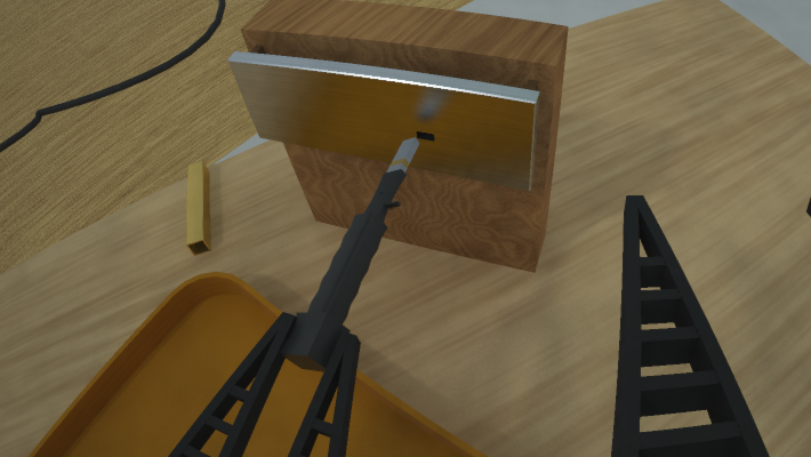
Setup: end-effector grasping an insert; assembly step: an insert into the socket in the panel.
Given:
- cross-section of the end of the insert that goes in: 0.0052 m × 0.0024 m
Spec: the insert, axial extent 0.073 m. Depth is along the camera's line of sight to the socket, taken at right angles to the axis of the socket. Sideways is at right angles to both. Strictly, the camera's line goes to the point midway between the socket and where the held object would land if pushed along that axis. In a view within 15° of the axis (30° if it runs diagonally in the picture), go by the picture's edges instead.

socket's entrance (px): (425, 136)
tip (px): (411, 141)
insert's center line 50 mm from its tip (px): (342, 280)
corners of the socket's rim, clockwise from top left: (416, 131), (433, 134), (434, 141), (417, 138)
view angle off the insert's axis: 51°
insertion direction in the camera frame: [0.27, -0.75, 0.60]
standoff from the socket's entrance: 5 mm
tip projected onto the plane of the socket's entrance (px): (418, 129)

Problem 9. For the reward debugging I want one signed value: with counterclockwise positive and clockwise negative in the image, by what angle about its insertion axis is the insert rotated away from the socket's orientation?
31°

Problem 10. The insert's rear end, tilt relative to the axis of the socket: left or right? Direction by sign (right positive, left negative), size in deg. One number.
0

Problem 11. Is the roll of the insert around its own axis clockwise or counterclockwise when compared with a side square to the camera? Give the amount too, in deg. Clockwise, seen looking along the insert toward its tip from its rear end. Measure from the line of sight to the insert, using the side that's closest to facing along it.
clockwise, 34°

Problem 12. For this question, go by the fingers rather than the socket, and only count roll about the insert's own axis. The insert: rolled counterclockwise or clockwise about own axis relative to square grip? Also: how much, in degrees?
counterclockwise, 31°
